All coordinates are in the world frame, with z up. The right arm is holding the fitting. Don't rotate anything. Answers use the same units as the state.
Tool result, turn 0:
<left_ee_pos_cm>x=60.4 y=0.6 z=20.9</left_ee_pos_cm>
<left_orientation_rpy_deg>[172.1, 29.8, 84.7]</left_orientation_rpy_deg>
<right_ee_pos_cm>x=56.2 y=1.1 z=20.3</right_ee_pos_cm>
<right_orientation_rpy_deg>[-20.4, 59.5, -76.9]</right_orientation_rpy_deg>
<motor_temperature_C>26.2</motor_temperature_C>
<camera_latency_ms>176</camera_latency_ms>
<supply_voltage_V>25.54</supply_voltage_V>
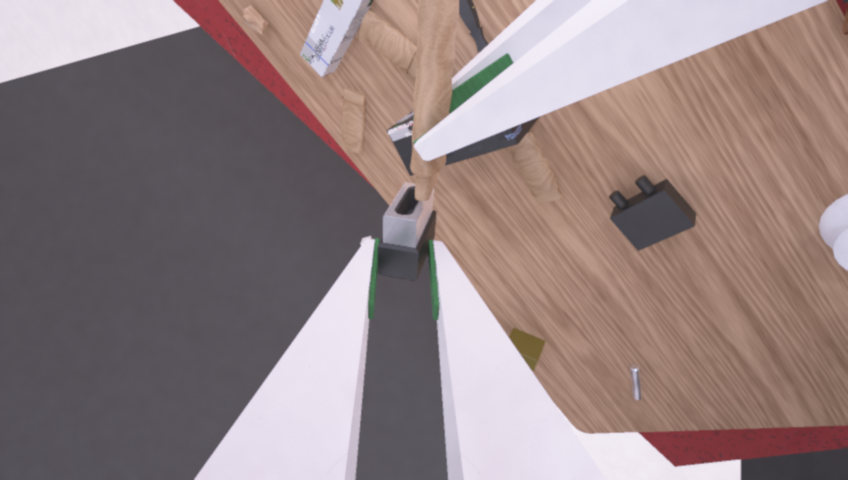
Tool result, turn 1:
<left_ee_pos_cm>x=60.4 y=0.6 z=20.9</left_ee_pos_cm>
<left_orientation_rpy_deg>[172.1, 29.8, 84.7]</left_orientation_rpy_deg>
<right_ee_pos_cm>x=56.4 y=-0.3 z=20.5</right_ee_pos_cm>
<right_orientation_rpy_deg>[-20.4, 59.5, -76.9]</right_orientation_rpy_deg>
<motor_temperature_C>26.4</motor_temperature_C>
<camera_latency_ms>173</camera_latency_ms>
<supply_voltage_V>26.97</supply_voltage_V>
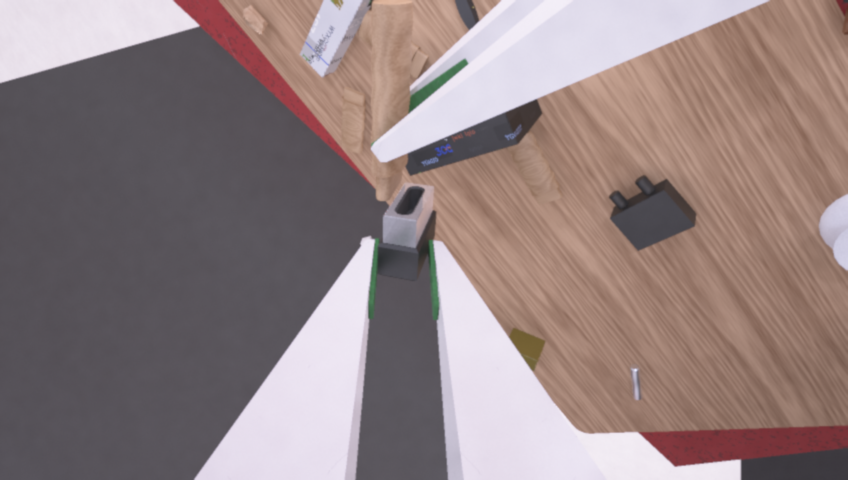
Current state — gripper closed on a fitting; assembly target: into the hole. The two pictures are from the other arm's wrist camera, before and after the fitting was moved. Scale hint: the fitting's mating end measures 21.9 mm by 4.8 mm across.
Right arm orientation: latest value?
[-20.4, 59.5, -76.9]
